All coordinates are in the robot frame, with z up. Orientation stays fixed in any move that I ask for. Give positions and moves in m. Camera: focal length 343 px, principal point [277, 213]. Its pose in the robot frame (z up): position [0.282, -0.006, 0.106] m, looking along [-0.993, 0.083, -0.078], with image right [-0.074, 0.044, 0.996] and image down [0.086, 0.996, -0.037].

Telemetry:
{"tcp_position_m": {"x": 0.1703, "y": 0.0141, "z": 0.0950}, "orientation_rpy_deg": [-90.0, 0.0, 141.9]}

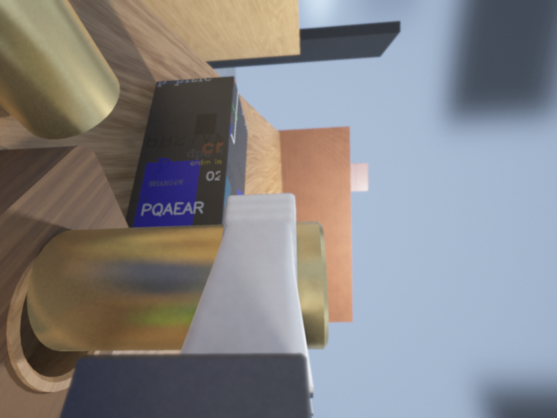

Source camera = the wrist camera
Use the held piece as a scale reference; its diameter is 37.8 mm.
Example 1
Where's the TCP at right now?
{"x": 0.1703, "y": 0.0141, "z": 0.0950}
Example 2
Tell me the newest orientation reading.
[-90.0, 0.0, 141.9]
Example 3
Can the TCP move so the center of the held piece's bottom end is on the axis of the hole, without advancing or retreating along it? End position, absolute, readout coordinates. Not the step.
{"x": 0.1718, "y": 0.0213, "z": 0.0950}
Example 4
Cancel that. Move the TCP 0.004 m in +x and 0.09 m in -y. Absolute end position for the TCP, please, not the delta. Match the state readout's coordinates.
{"x": 0.1743, "y": -0.0759, "z": 0.0950}
